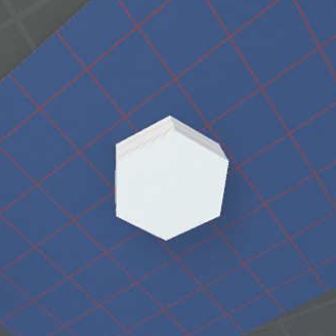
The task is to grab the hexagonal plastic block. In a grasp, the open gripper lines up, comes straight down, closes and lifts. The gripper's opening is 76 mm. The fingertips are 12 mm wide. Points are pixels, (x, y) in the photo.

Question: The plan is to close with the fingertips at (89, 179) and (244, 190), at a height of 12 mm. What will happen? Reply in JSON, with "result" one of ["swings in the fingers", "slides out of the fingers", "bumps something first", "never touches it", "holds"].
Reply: {"result": "holds"}
